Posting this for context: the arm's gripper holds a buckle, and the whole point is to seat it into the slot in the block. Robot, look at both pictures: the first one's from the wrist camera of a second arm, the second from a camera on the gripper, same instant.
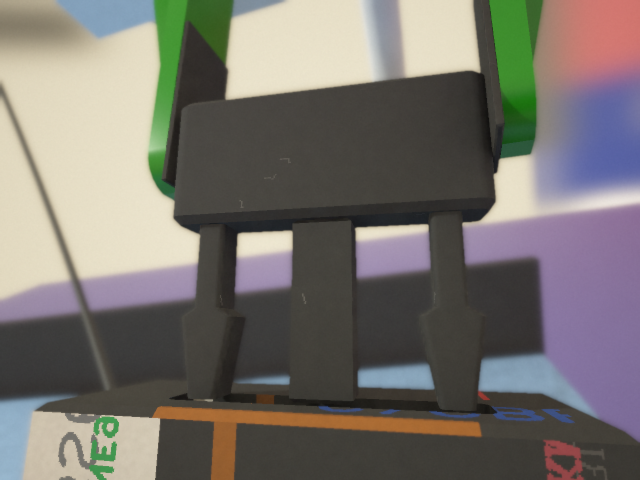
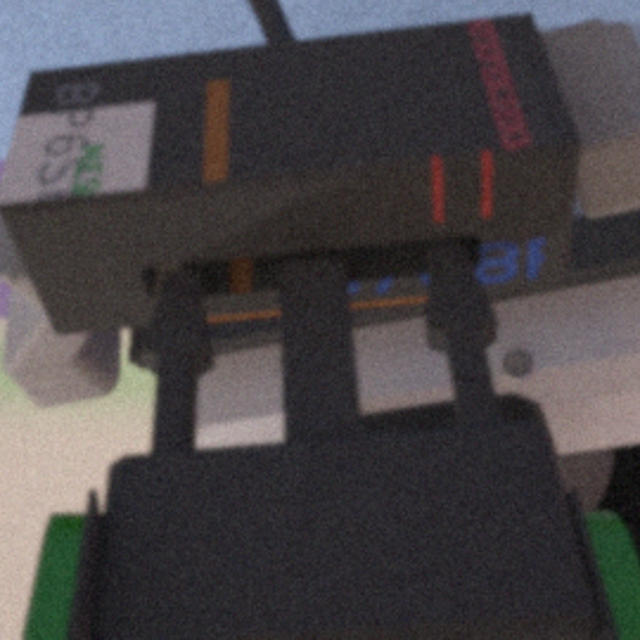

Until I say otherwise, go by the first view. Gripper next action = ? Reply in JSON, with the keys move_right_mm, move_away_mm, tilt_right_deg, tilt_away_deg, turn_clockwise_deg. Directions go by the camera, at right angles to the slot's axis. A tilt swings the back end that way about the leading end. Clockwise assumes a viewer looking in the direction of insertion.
{"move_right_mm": -0.2, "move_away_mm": 0.3, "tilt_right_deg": 0, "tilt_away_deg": 0, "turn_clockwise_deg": 0}
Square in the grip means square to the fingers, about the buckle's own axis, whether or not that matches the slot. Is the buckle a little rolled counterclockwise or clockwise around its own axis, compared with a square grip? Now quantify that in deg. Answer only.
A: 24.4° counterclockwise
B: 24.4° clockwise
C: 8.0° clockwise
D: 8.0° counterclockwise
D
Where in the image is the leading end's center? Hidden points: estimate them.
(325, 400)
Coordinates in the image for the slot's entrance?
(323, 401)
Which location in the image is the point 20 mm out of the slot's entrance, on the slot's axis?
(324, 240)
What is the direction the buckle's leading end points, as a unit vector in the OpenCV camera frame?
[0.00, 0.98, -0.21]
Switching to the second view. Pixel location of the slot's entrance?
(311, 269)
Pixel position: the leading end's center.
(313, 271)
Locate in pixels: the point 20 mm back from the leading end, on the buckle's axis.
(324, 434)
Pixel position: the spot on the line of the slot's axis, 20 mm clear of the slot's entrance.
(321, 431)
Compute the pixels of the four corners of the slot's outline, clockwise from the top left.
(138, 268), (482, 233), (482, 270), (150, 302)
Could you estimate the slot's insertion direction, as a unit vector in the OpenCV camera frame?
[-0.01, -0.64, 0.77]
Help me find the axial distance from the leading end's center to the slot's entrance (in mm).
0
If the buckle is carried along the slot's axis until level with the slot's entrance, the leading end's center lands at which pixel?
(313, 270)
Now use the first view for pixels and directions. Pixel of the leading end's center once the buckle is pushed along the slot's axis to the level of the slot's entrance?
(325, 401)
